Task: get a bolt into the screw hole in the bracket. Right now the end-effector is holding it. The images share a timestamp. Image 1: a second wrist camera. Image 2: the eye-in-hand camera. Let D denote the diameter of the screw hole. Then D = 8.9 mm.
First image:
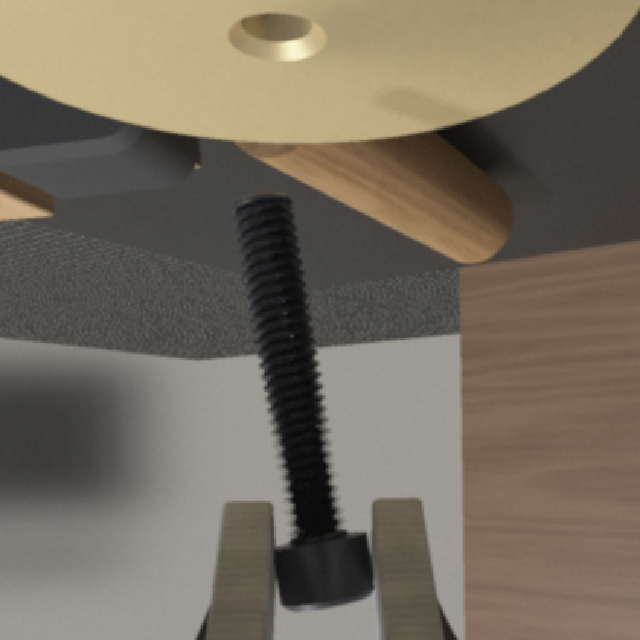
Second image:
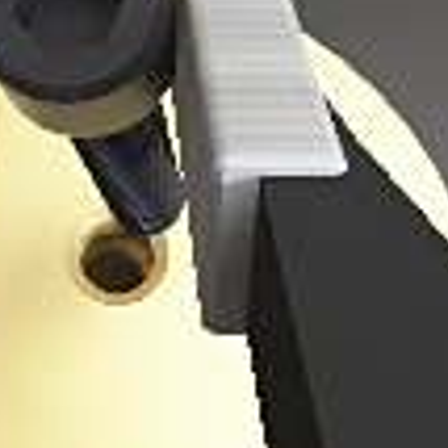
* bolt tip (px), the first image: (261, 203)
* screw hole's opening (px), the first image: (277, 38)
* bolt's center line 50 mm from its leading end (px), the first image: (327, 589)
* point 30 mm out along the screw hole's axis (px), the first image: (282, 278)
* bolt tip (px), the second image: (147, 199)
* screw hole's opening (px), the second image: (117, 253)
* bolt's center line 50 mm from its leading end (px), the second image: (72, 11)
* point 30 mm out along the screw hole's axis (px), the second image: (127, 181)
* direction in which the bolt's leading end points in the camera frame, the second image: [0.15, 0.36, 0.92]
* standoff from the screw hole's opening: 0.0202 m
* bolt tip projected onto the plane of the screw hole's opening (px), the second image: (137, 245)
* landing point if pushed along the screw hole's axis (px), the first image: (258, 41)
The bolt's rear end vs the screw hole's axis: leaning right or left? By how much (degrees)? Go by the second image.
left, 8.5°
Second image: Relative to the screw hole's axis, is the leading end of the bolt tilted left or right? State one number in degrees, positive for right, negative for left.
8.5
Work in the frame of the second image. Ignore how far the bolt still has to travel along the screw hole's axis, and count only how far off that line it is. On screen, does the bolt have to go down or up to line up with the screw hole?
Down
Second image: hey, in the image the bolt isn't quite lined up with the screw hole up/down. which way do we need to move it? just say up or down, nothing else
down
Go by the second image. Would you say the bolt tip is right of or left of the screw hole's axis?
right
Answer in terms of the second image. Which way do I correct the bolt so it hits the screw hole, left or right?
left
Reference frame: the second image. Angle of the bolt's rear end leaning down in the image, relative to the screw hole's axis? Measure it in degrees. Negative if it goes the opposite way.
2.0
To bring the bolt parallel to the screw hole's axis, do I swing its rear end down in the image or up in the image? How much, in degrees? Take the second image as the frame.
up, 2.0°
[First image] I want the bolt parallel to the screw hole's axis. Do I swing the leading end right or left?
right
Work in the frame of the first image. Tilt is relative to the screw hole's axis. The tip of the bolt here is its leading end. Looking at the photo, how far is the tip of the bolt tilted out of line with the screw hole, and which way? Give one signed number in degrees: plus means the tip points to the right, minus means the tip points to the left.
-8.4°
